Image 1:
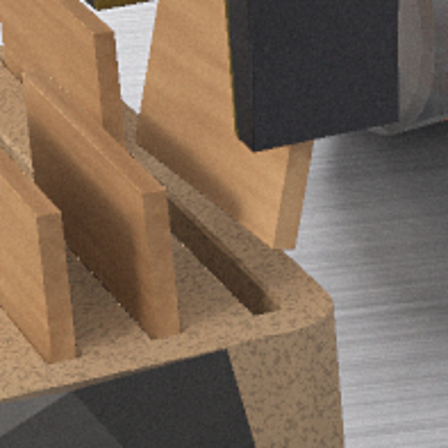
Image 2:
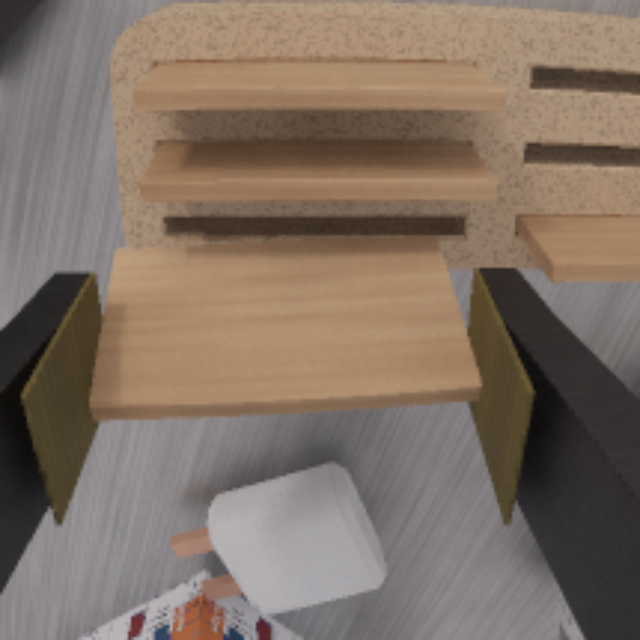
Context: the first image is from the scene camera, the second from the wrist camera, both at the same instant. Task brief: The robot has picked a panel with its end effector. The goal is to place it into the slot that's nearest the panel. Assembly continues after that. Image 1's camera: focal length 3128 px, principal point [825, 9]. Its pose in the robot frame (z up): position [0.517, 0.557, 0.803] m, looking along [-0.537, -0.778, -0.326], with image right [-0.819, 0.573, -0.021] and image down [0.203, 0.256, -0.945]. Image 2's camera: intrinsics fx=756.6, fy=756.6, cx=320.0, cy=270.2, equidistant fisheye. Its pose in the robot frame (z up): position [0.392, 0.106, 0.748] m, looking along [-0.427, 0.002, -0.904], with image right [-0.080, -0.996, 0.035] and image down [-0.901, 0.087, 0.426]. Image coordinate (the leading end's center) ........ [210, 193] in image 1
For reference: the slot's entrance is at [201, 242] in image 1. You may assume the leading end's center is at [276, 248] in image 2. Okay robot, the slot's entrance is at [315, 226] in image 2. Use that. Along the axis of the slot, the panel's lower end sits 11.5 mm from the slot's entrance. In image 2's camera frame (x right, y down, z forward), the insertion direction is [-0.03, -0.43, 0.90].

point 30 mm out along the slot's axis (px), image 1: [185, 72]
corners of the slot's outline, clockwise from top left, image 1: [126, 183], [151, 178], [283, 307], [255, 313]
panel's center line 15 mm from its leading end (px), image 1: [225, 104]
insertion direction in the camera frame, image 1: [0.02, 0.95, 0.33]
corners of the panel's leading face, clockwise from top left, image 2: [115, 248], [435, 234], [433, 248], [118, 263]
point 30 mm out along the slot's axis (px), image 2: [320, 290]
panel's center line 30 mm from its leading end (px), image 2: [283, 361]
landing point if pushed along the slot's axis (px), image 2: [277, 226]
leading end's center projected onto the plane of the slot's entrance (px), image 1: [216, 258]
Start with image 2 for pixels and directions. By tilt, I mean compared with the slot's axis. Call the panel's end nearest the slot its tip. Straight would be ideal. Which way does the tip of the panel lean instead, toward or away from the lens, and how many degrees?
Toward the lens, 15.8°
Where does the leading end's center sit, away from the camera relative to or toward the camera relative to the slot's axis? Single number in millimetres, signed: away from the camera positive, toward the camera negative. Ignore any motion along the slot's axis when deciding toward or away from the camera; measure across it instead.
-0.2
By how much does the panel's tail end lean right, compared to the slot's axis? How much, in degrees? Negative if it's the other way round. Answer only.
2.8
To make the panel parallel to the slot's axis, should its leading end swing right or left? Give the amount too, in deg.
right, 2.8°
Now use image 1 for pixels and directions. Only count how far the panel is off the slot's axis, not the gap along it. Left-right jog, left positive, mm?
2.3 mm
